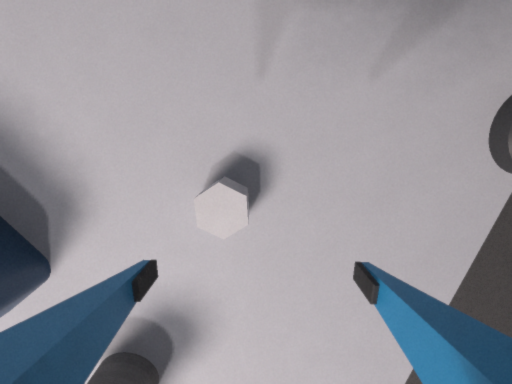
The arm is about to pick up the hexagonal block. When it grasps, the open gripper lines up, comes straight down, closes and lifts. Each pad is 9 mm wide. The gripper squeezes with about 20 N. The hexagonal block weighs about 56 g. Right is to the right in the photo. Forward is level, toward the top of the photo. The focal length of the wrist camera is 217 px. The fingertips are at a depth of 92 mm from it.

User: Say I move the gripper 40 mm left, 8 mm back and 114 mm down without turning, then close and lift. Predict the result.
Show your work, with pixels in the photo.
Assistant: Open fingertips: (170, 206) and (258, 207)
Their height above the table: 21 mm
Way in: clear.
The fingers overlap it by 13 mm from their tips.
Width at the pads: 45 mm
Once gripped, the pads press on it head-on.
Weight: about 56 g
Center of mass: (224, 206), 1 mm horizontally from the middle of where it's gripped
The pads can hold that.
Answer: It's held firmly, and lifts cleanly.

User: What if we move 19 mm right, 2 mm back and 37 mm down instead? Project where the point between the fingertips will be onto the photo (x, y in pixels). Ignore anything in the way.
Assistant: (288, 236)

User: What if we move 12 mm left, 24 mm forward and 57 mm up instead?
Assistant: (169, 341)
